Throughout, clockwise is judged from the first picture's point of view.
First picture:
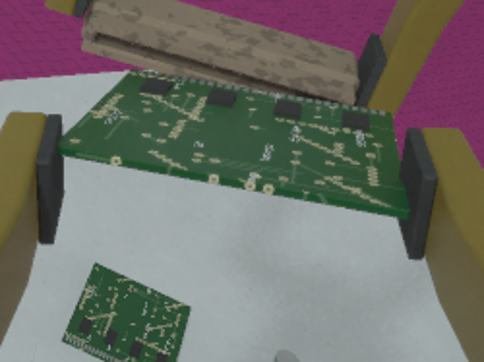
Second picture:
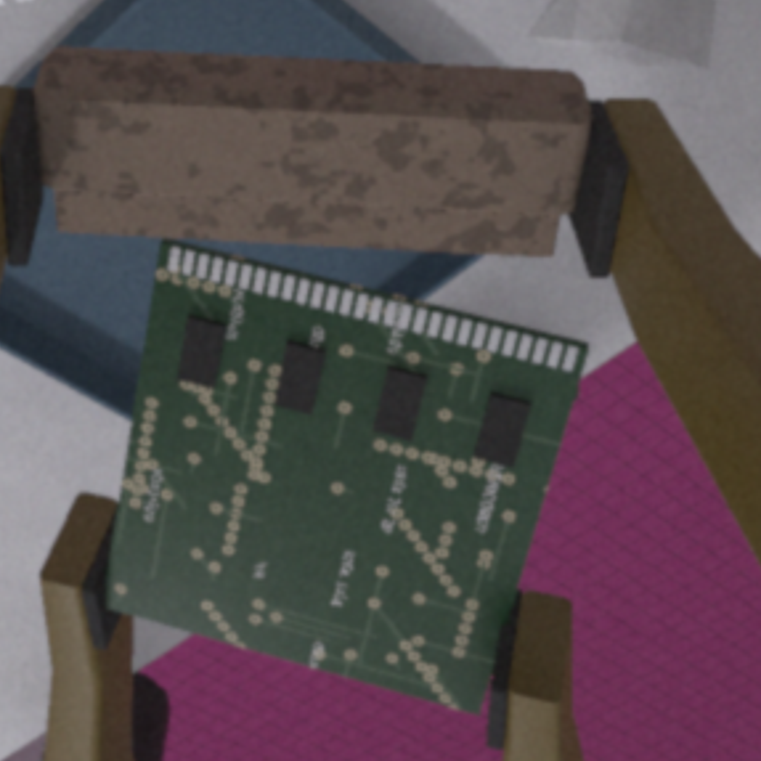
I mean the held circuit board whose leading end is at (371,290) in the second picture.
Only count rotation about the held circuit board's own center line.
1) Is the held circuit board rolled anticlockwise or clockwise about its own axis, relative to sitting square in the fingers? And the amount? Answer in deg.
6° clockwise
